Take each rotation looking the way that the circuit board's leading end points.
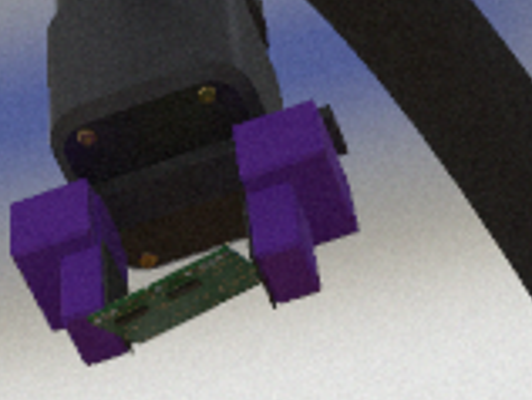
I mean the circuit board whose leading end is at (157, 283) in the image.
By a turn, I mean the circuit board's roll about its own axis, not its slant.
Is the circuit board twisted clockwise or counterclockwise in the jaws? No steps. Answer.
Clockwise

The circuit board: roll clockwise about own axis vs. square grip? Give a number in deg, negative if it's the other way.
+9
